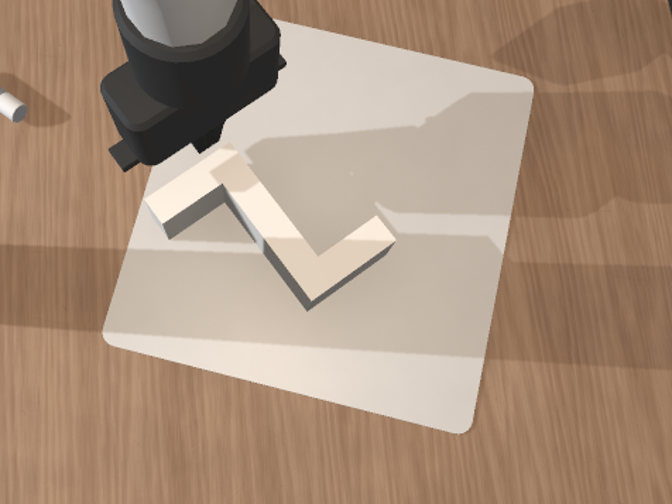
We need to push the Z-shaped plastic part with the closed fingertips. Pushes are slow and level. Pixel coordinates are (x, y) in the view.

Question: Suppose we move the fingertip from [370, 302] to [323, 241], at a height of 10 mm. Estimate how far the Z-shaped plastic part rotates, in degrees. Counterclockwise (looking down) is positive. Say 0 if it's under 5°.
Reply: 7
